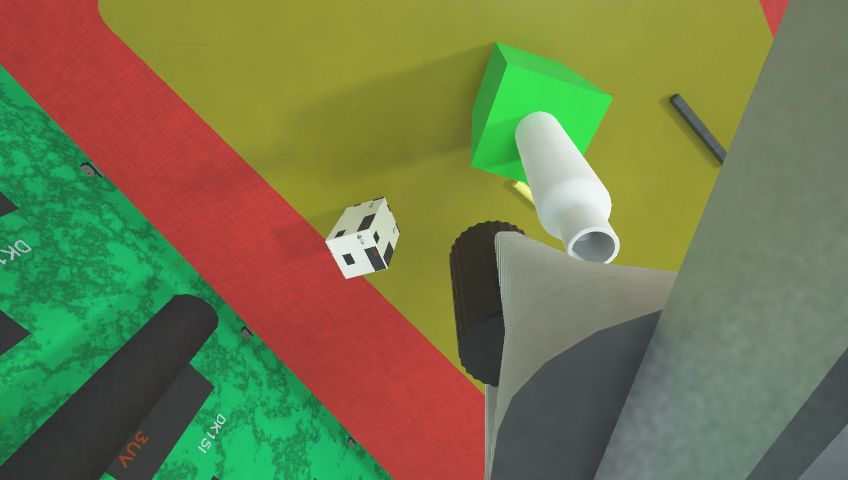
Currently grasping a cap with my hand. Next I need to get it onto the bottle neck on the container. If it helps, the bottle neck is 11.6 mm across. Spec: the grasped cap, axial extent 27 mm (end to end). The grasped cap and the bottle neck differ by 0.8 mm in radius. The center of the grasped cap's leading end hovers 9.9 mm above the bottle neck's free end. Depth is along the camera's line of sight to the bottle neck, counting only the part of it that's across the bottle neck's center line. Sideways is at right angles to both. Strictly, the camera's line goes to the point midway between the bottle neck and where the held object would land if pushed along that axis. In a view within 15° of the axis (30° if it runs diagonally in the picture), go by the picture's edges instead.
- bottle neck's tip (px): (593, 249)
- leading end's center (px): (490, 257)
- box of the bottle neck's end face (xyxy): [567, 227, 619, 269]
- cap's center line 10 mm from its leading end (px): (498, 285)
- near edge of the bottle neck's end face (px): (588, 228)
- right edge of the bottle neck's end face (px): (619, 242)
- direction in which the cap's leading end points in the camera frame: [0.00, -0.51, 0.86]
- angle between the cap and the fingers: 0.0°
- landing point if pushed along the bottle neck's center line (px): (489, 234)
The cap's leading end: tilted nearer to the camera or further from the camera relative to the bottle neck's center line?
nearer
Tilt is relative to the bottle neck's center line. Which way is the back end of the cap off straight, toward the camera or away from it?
Away from the camera, by 2.4°.
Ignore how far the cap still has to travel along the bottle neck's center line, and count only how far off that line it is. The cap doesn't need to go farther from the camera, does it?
Yes, it does.
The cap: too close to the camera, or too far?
Too close
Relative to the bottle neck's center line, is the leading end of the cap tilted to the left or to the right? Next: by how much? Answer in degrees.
5.9° left
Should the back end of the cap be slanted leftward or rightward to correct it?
It should be slanted leftward.
